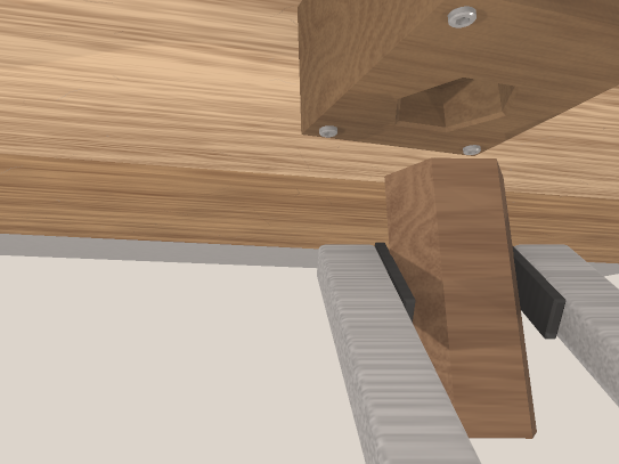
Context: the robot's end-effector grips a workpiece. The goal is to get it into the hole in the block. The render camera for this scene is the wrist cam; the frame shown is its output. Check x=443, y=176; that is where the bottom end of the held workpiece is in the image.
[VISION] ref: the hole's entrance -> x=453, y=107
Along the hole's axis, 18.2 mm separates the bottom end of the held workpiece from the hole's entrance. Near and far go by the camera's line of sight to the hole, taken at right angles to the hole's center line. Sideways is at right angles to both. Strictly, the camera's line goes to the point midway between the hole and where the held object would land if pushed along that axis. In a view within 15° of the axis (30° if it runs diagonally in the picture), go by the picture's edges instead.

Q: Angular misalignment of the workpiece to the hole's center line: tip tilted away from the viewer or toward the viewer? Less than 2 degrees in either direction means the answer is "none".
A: none

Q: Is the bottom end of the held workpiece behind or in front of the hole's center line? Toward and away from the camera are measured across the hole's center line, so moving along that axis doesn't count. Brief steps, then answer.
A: Tip at x=443, y=176, hole at x=453, y=107
Gap along the axis ≈ 18.2 mm
Pushed straight in, it lands at x=436, y=105
Its miss has a component of 4.7 px toward the viewer
Scale that way ≈ 1.67 px/mm
Offset = 4.7 / 1.67 = 2.8 mm
=> in front

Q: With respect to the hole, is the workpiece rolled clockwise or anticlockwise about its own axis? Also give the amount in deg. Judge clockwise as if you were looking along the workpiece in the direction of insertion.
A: 17 degrees anticlockwise

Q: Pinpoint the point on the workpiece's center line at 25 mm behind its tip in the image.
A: x=454, y=283

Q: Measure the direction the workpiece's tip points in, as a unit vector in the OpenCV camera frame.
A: [0.01, -0.96, 0.28]

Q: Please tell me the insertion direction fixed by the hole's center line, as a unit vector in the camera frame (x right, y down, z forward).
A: [0.00, -0.96, 0.28]

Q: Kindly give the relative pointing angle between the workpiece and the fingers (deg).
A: 51

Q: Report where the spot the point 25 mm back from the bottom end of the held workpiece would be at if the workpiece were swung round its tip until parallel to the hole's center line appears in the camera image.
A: x=454, y=283
